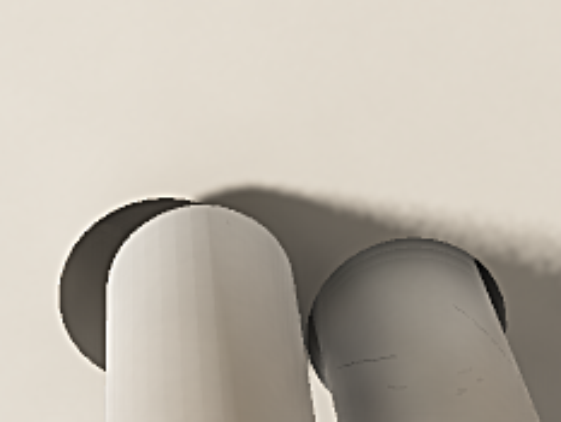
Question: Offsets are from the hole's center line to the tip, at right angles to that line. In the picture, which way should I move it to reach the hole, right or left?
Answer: left

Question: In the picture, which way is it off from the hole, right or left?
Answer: right

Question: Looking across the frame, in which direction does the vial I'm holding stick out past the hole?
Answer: To the right.

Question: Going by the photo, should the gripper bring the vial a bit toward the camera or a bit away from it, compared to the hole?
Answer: A bit away from the camera, 2.2 mm.

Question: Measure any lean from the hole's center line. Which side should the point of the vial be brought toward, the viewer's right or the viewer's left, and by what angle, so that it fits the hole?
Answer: The viewer's left, 3°
